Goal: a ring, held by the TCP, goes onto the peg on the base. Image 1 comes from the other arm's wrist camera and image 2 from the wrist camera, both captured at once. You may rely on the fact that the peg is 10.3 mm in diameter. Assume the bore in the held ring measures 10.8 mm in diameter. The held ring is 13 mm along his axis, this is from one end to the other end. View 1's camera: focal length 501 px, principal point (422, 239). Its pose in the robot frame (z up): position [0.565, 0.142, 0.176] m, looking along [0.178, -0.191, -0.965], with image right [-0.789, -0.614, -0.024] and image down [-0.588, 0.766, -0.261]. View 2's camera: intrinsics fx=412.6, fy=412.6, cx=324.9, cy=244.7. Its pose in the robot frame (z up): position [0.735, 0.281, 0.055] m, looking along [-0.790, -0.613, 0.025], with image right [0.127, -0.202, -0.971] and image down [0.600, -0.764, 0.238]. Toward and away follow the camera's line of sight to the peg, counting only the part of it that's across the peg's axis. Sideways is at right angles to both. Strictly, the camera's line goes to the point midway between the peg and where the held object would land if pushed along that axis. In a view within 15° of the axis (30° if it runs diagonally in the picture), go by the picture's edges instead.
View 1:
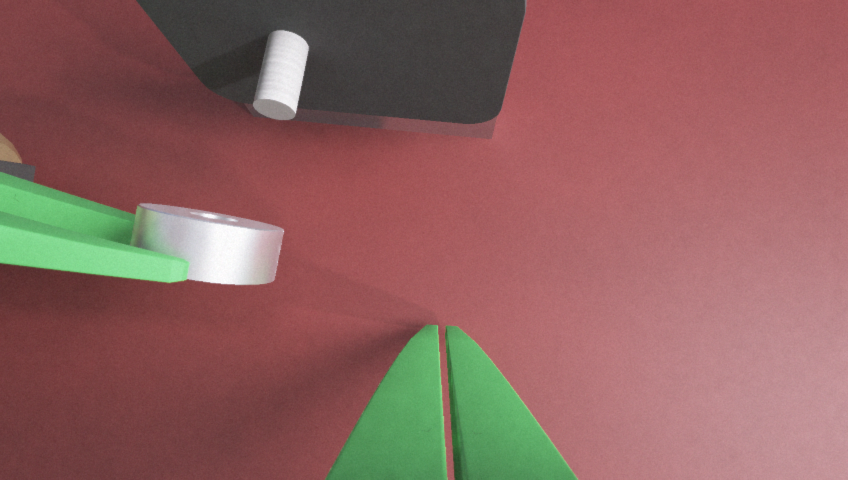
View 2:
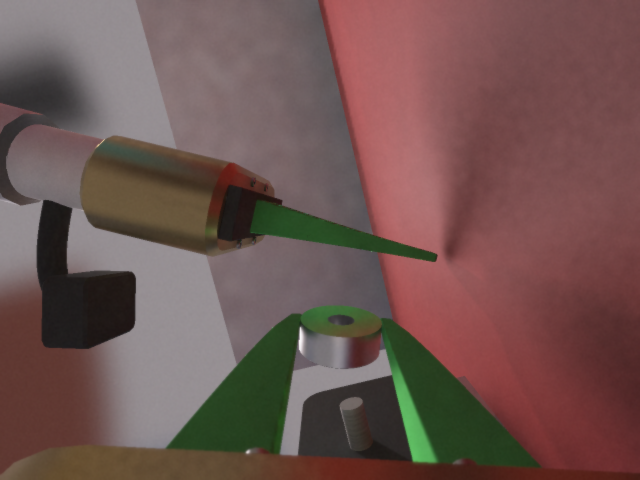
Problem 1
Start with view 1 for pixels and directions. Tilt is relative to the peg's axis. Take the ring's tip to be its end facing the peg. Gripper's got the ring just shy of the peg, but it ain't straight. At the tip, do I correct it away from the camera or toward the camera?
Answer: Away
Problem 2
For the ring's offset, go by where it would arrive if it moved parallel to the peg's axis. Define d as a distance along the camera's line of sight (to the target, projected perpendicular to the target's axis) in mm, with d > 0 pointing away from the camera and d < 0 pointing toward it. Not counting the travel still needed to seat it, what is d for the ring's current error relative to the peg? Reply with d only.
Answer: 5
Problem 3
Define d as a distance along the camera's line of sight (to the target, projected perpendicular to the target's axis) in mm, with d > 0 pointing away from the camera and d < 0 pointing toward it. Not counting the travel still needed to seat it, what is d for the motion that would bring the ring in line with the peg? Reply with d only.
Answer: -5
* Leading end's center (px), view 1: (214, 216)
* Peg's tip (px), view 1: (274, 109)
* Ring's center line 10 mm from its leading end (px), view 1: (207, 257)
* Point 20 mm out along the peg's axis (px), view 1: (258, 184)
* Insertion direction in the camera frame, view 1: [0.12, -0.96, 0.26]
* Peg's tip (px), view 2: (351, 403)
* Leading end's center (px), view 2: (339, 348)
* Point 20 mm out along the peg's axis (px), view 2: (340, 360)
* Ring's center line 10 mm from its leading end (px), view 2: (340, 326)
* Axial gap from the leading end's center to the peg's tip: 29 mm
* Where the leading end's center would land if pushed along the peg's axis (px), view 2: (355, 413)
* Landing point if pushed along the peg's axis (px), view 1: (240, 109)
